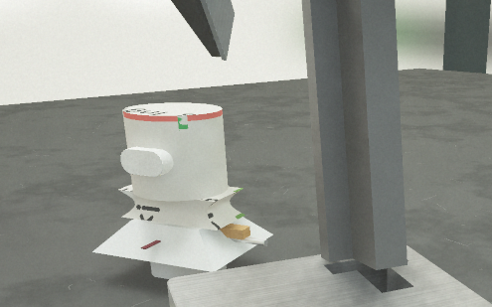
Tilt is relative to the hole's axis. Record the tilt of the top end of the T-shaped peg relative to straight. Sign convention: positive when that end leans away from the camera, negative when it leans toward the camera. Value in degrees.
9°

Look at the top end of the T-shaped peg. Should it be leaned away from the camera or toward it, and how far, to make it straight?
Toward the camera, 9 degrees

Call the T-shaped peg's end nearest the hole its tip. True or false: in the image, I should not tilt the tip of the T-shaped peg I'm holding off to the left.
False

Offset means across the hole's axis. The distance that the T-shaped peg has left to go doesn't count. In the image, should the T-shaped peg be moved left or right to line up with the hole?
Right

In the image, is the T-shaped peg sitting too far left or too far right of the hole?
Left

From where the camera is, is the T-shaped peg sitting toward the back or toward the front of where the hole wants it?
back

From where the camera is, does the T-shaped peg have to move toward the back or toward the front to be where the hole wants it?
front

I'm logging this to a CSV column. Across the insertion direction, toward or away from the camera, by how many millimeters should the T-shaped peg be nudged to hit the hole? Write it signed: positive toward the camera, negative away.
3.6
